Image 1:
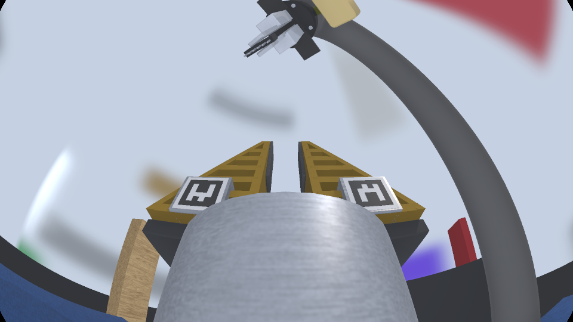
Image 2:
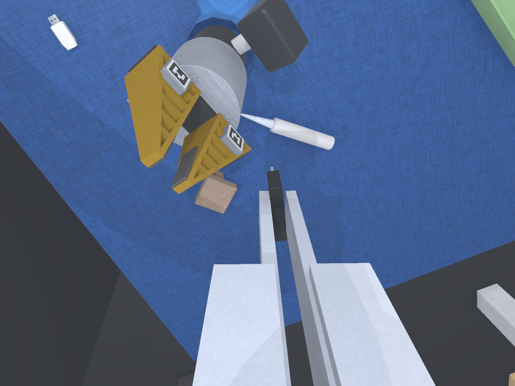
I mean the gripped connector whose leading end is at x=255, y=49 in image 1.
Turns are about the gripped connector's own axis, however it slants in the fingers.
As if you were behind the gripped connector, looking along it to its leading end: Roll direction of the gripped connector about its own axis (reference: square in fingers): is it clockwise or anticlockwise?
anticlockwise
